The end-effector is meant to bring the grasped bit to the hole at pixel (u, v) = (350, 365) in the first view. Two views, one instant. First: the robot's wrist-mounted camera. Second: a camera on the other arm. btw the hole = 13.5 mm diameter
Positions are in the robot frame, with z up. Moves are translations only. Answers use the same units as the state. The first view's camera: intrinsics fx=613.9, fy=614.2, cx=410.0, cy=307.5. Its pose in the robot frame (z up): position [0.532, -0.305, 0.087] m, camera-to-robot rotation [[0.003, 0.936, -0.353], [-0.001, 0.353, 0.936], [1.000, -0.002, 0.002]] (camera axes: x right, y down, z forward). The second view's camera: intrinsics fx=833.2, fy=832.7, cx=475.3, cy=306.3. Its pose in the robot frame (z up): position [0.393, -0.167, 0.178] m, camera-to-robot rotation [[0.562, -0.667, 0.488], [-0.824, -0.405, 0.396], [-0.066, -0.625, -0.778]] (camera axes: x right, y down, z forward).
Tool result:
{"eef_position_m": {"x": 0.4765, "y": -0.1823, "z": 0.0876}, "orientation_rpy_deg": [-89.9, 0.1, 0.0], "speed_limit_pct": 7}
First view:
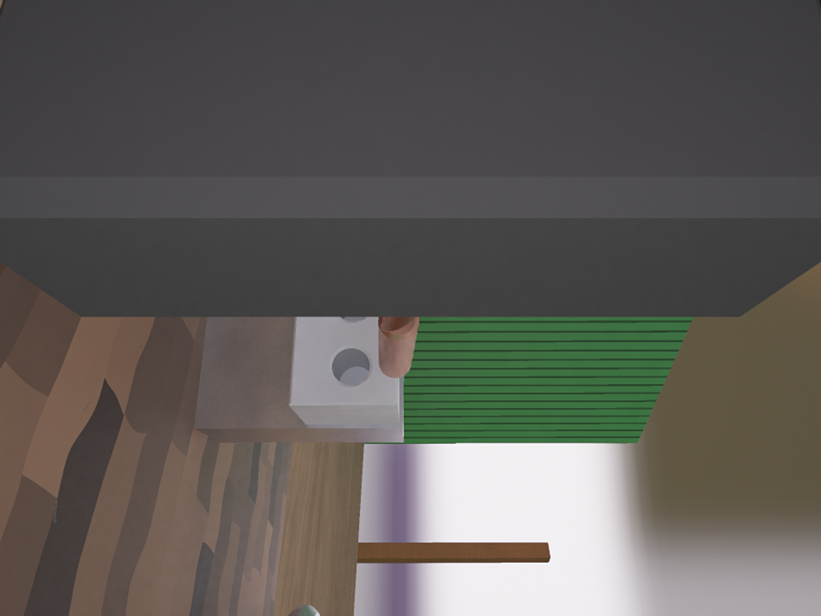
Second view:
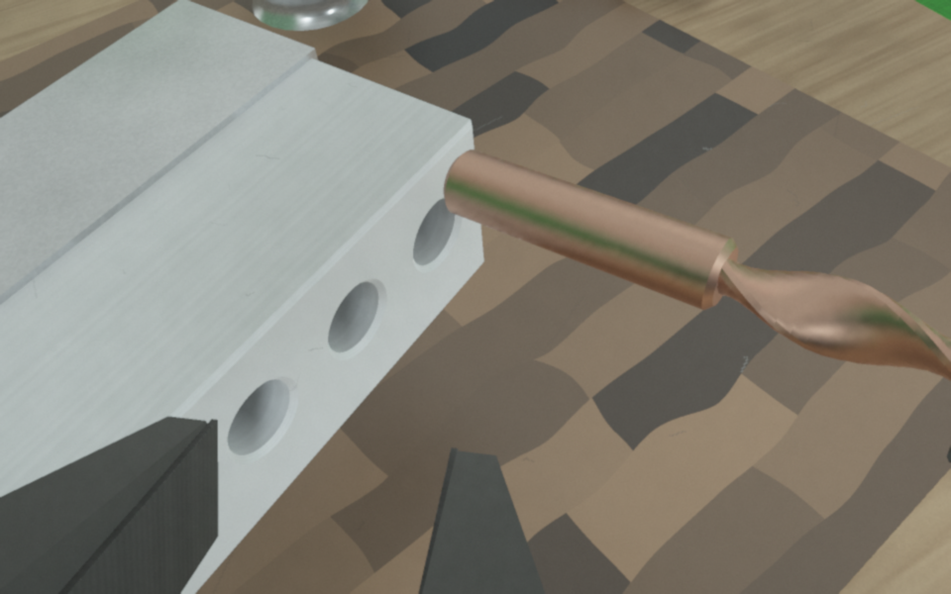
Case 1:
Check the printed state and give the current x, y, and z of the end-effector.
{"x": 0.4765, "y": -0.1823, "z": 0.0876}

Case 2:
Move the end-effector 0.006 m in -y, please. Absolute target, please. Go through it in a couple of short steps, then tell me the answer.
Now at {"x": 0.4765, "y": -0.1823, "z": 0.0876}
Move by {"x": 0.0000, "y": -0.0060, "z": 0.0000}
x: 0.4765 + 0.0000 = 0.4765
y: -0.1823 - 0.0060 = -0.1883
z: 0.0876 + 0.0000 = 0.0876
Answer: {"x": 0.4765, "y": -0.1883, "z": 0.0876}

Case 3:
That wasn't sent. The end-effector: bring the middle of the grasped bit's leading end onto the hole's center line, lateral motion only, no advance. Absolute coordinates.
{"x": 0.4758, "y": -0.1823, "z": 0.0718}
